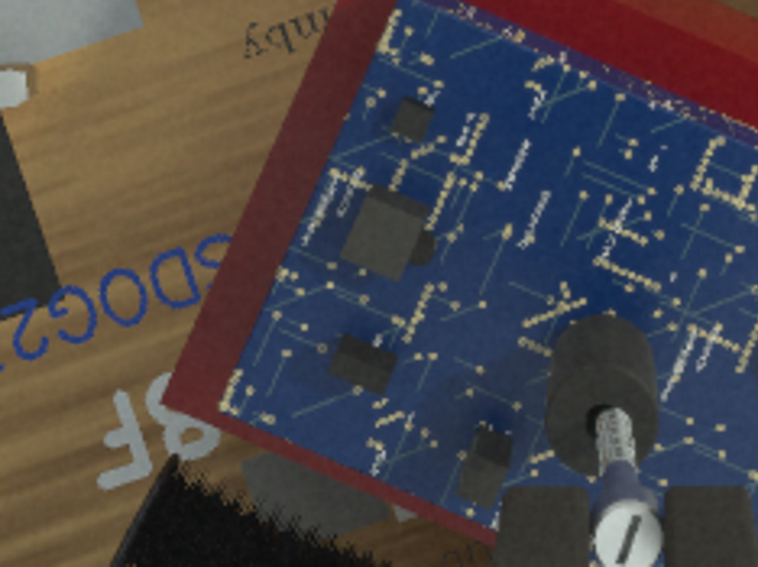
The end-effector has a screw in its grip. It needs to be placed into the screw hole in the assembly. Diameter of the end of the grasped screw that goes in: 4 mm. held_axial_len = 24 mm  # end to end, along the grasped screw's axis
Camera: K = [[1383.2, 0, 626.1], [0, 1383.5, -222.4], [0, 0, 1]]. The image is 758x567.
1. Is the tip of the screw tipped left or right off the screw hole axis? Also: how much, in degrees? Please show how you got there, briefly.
Tip at [612, 423]
20 mm back along its center line: [625, 516]
If it were straight, that would be at [614, 514]
The difference has a component of 11.4 px right
At about 9.69 px/mm, that's 11.4 / 9.69 = 1.2 mm
Its tail end leans asin(1.2 / 20) = 3° that way, so its tip points left
Answer: Left, 3°

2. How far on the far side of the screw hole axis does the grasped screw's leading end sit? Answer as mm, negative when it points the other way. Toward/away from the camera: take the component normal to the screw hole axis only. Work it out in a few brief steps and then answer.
Tip at [612, 423], screw hole at [602, 422]
Gap along the axis ≈ 0.3 mm
Pushed straight in, it lands at [612, 422]
Its miss has a component of 0.4 px away from the camera
Scale that way ≈ 8.47 px/mm
Offset = 0.4 / 8.47 = 0.0 mm
Answer: 0.0

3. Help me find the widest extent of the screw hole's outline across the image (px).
37 px

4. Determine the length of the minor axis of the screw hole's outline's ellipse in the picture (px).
36 px

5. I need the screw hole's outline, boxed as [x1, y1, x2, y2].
[584, 404, 620, 440]

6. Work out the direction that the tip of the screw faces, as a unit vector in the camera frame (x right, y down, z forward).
[-0.08, -0.02, 1.00]

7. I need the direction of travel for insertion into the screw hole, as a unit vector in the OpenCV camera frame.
[-0.02, 0.00, 1.00]
